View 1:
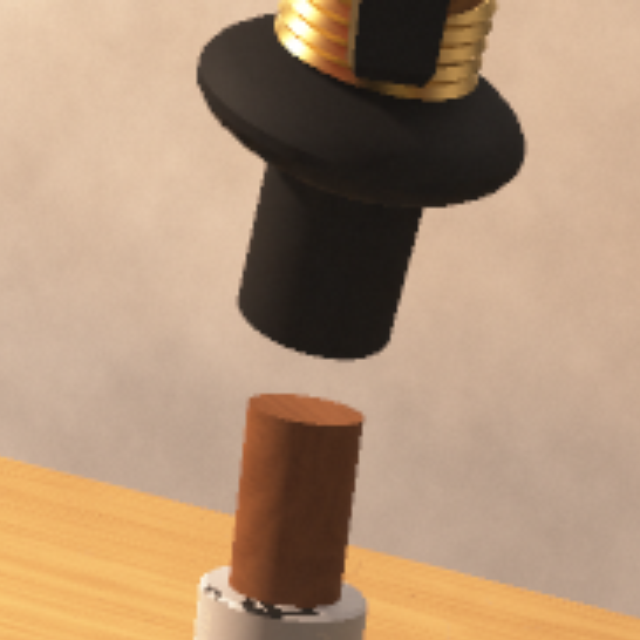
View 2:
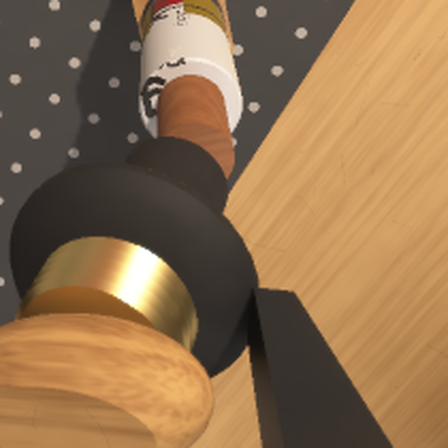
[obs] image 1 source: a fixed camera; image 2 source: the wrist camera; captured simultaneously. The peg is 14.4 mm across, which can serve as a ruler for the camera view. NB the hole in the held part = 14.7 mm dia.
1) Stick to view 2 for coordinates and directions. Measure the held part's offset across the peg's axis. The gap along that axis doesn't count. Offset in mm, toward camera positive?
1.5 mm

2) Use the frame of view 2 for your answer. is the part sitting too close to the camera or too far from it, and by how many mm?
too close to the camera, 1.5 mm

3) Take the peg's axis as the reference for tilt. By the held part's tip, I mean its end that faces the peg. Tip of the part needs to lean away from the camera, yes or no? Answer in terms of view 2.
Yes

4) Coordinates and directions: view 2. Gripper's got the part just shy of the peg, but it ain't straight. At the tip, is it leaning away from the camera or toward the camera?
Toward

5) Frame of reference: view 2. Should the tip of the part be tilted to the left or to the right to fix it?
The tip should be tilted to the left.

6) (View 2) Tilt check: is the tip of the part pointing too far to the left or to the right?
right
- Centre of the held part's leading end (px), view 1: (313, 320)
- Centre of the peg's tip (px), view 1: (306, 409)
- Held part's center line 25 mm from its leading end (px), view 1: (360, 120)
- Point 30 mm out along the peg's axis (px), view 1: (335, 156)
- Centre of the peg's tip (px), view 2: (195, 158)
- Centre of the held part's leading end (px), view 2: (174, 183)
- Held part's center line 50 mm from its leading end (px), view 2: (72, 398)
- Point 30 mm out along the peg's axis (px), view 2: (204, 251)
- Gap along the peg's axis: 11.6 mm
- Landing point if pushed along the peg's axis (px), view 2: (173, 152)
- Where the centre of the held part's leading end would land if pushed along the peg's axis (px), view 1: (302, 416)
